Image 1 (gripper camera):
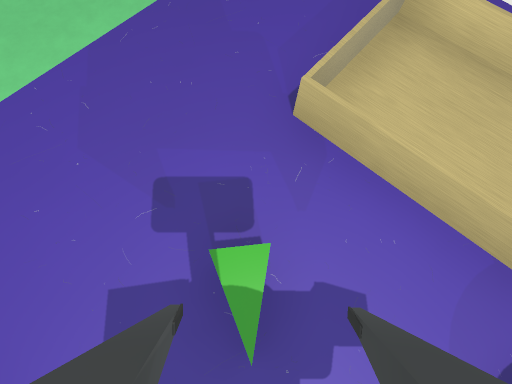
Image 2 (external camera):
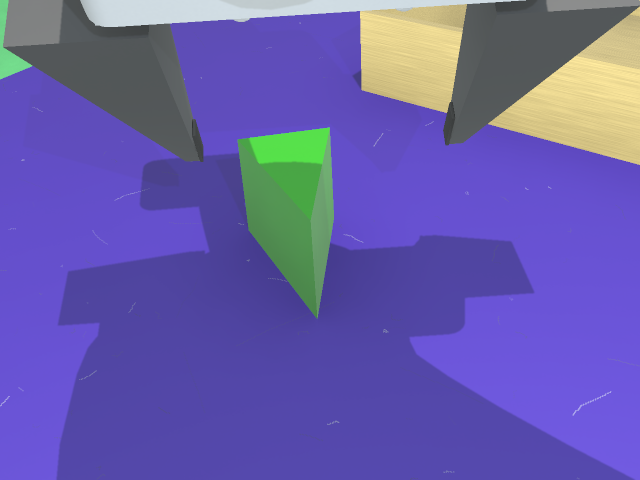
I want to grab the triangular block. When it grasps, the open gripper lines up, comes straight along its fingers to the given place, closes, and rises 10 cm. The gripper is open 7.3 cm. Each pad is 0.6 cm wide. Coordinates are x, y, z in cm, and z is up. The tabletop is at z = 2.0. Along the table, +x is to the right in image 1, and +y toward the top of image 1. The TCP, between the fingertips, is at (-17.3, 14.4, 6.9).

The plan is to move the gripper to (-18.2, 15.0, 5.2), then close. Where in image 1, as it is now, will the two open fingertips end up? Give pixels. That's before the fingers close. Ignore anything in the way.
(173, 296) and (319, 299)

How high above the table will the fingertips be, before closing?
3.2 cm

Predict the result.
It's held firmly, and lifts cleanly.

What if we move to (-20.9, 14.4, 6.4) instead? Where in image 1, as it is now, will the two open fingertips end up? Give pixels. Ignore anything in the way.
(105, 309) and (266, 312)
